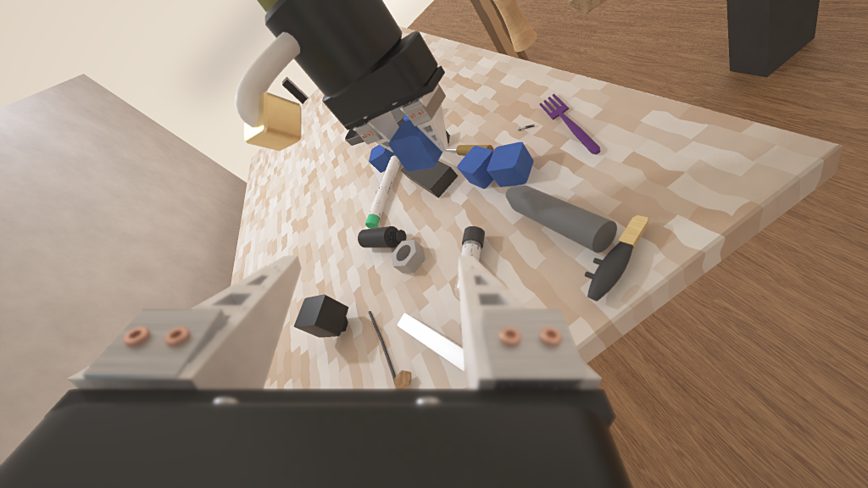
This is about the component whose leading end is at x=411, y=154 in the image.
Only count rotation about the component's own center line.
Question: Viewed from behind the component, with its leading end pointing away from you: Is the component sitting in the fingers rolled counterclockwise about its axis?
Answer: Yes
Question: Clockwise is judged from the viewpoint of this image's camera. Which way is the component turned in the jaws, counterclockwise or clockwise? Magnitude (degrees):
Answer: Clockwise, 5.1°
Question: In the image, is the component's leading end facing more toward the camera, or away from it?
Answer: Toward
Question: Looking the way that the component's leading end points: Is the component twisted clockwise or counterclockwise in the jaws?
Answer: Counterclockwise
